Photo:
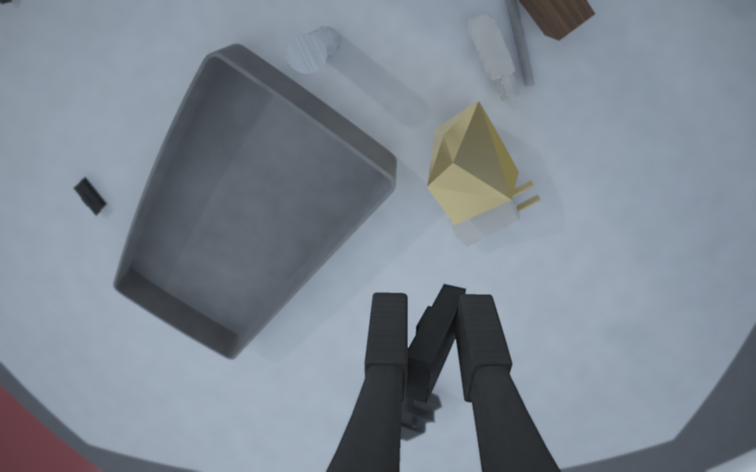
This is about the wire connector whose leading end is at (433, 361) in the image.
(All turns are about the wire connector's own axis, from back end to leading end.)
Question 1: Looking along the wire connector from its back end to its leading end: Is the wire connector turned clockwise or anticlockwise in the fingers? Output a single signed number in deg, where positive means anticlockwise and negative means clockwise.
-21
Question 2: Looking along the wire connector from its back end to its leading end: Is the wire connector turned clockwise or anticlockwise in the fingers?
clockwise
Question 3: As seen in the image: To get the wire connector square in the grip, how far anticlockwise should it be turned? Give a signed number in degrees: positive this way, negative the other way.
21
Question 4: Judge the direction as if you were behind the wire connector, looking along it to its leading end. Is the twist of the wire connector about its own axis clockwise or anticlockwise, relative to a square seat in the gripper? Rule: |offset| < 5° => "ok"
clockwise
